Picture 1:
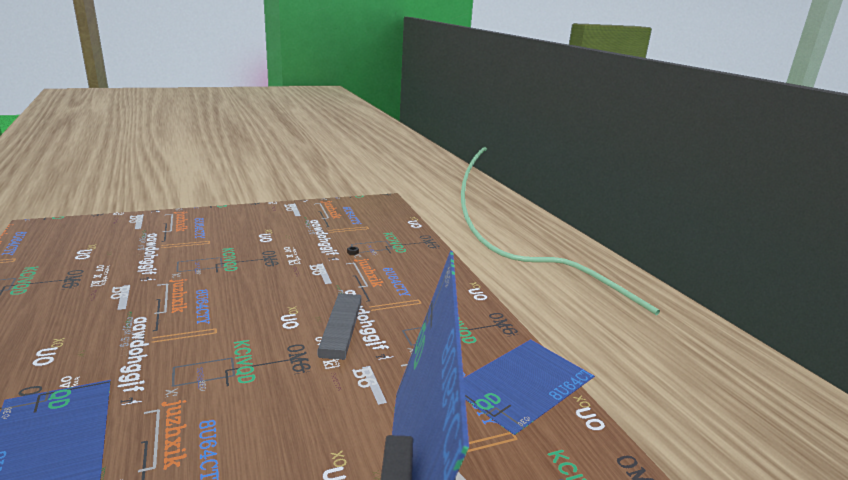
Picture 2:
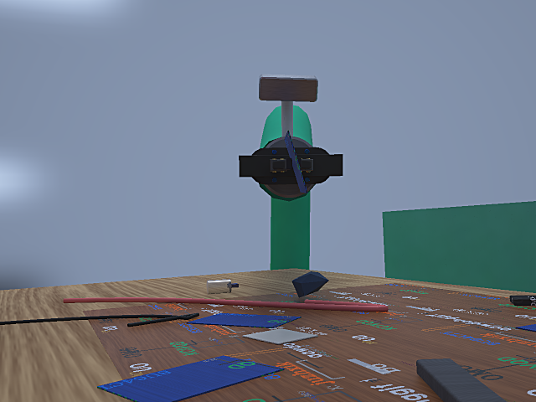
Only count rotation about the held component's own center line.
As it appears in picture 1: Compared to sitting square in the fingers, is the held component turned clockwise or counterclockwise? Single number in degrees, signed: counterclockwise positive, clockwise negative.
-16
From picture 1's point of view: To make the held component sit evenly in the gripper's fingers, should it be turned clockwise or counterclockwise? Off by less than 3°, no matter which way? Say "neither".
Counterclockwise
